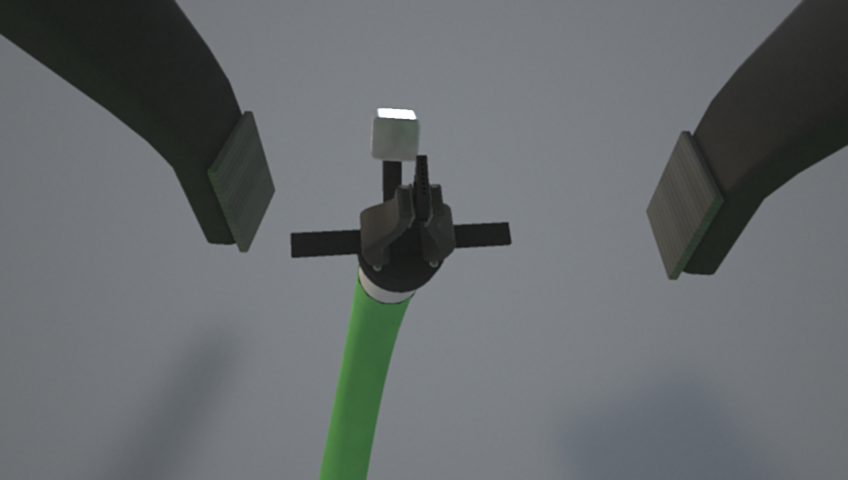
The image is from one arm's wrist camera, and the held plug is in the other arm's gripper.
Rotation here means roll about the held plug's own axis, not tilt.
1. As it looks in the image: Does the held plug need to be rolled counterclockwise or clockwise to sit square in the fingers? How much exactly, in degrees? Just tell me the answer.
4° counterclockwise
